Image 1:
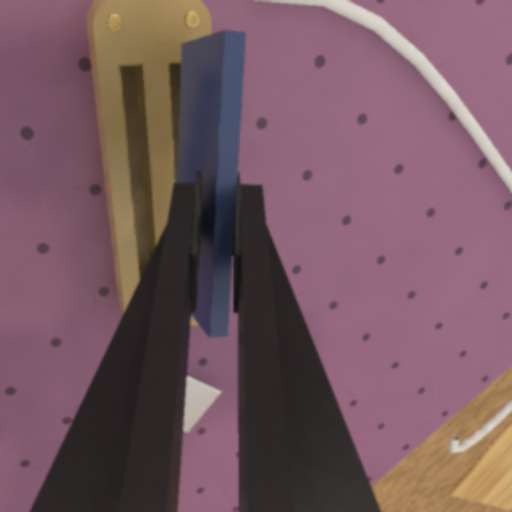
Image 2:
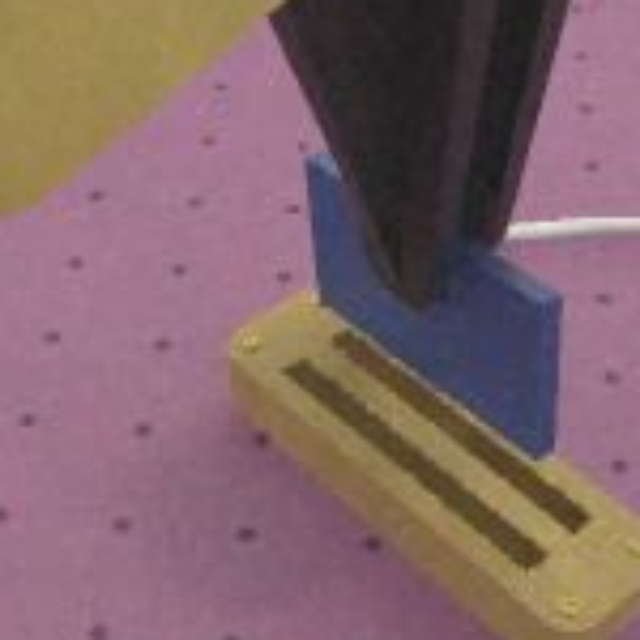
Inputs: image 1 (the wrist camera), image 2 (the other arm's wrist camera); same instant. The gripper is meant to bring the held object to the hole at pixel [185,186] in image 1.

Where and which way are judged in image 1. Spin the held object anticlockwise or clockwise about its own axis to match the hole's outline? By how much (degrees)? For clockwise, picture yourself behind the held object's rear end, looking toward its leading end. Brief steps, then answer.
Across its leading end, its midline runs from (182, 293) to (190, 44)
Matched to the hole, that would run from (195, 292) to (175, 44)
So it's rolled about 7° clockwise
Final answer: anticlockwise, 7°

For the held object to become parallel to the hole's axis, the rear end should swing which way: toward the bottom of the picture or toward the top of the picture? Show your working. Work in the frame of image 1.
Leading end at (186, 178)
30 mm back along its center line: (219, 194)
If it were straight, that would be at (218, 217)
The difference has a component of 21.5 px toward the top of the picture
At about 4.1 px/mm, that's 21.5 / 4.1 = 5.2 mm
Its rear end leans asin(5.2 / 30) = 10° that way, so its leading end points toward the bottom of the picture
Final answer: down

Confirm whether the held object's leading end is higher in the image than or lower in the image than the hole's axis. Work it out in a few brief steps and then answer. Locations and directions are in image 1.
Leading end at (186, 178), hole at (185, 186)
Gap along the axis ≈ 12.6 mm
Pushed straight in, it lands at (175, 165)
Its miss has a component of 21.9 px toward the top of the picture
Scale that way ≈ 3.3 px/mm
Offset = 21.9 / 3.3 = 6.6 mm
Final answer: higher
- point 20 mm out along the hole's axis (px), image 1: (203, 209)
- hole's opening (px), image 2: (454, 423)
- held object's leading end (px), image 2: (427, 370)
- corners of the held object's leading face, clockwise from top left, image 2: (318, 301), (336, 292), (554, 451), (535, 463)
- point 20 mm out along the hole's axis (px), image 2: (464, 356)
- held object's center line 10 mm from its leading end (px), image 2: (425, 329)
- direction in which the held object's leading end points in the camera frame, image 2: [0.09, 0.75, 0.66]
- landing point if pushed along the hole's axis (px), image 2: (421, 411)
